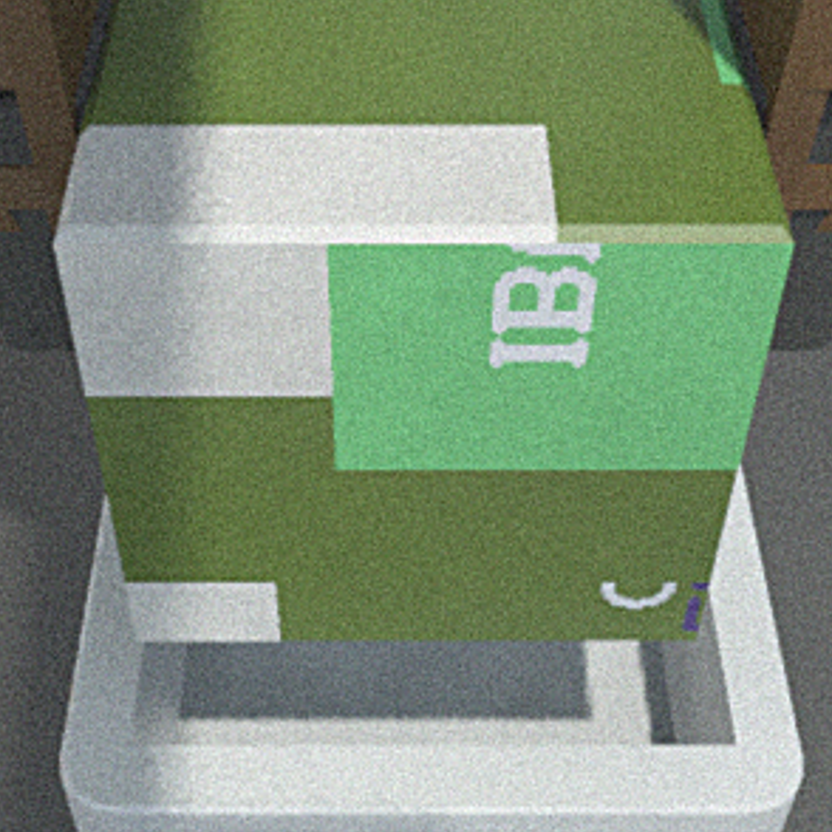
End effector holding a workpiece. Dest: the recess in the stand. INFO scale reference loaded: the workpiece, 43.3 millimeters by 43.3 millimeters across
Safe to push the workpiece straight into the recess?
Yes. It's lined up and straight, so guide it straight in.
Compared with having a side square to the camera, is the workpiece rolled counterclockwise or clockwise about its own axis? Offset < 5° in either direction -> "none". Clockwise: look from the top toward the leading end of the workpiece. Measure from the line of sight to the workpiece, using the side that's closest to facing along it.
none
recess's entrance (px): (428,522)
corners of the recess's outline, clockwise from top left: (184,345), (665,345), (737,746), (129,745)
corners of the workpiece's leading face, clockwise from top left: (195,300), (628,300), (683,639), (149,639)
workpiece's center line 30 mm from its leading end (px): (418,153)
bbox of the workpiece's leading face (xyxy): [149, 300, 683, 639]
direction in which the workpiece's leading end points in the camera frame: [0.00, 0.65, 0.76]
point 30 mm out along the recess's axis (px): (435,254)
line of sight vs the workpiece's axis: 46°
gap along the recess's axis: 8.2 mm
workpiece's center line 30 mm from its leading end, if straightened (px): (418,154)
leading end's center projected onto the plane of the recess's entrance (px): (412,516)
